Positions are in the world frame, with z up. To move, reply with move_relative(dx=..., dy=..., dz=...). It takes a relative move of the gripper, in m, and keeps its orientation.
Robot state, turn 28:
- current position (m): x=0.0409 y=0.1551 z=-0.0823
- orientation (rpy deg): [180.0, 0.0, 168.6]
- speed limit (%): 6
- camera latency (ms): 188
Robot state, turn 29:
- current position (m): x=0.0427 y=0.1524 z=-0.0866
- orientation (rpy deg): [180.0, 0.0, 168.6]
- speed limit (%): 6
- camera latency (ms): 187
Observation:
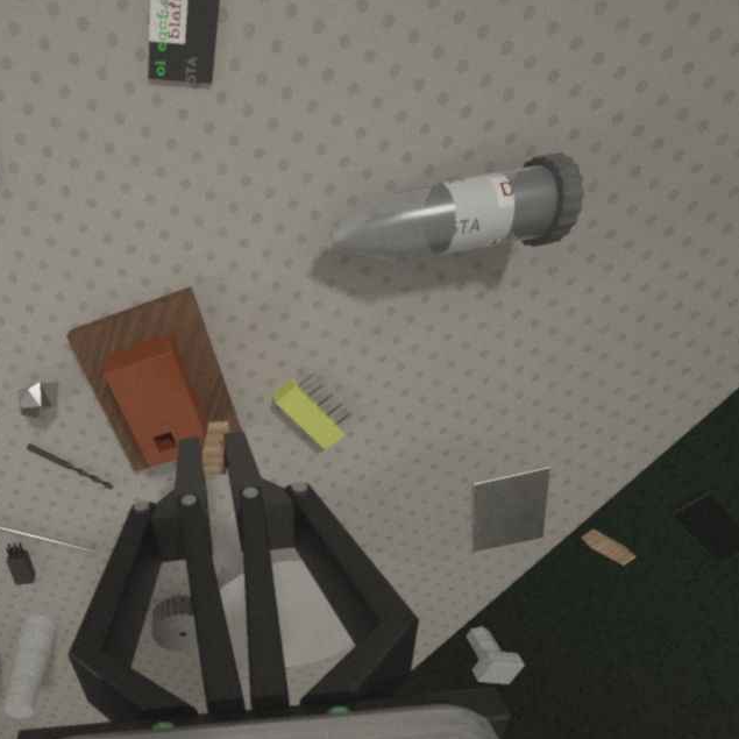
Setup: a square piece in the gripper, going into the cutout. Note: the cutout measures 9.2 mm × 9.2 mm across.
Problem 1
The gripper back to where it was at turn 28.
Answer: move_relative(dx=-0.0018, dy=0.0027, dz=0.0043)

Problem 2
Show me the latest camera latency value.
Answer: 187 ms

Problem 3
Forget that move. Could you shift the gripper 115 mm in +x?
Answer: move_relative(dx=0.1150, dy=0.0000, dz=0.0000)

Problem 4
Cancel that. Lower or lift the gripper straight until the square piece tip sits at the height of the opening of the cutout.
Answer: move_relative(dx=0.0000, dy=0.0000, dz=-0.0107)
